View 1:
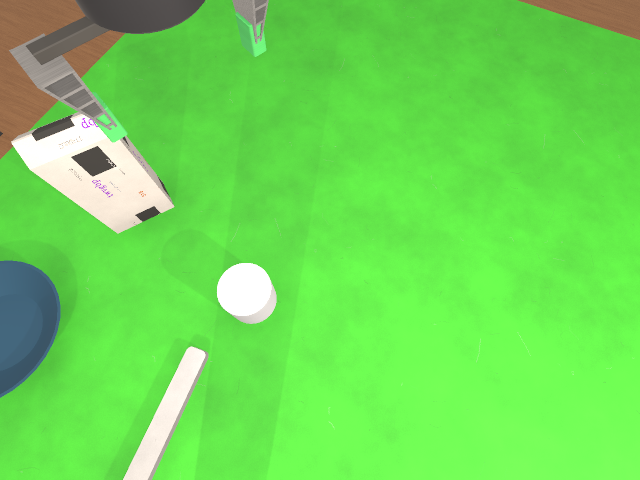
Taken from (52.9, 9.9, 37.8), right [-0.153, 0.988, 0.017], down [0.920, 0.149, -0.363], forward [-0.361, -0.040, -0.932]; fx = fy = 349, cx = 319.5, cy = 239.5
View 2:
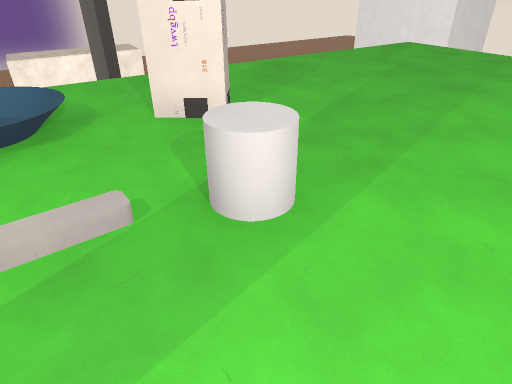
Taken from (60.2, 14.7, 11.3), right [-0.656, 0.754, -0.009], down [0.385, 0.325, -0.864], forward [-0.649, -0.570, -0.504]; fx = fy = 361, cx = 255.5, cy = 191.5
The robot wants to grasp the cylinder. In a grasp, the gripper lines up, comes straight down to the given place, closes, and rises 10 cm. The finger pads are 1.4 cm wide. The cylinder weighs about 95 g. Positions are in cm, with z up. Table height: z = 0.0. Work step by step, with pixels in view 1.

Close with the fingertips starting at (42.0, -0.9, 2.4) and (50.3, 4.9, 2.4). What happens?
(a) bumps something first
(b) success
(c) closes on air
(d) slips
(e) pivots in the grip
Open fingertips: (230, 251) and (267, 340)
Their height above the table: 2.4 cm
Way in: clear.
The fingers overlap it by 2.7 cm from their tips.
Width at the pads: 5.1 cm
Once gripped, the pads press on it head-on.
Weight: about 95 g
Center of mass: (248, 294), 0.0 cm horizontally from the middle of where it's gripped
The pads can hold that.
Answer: b
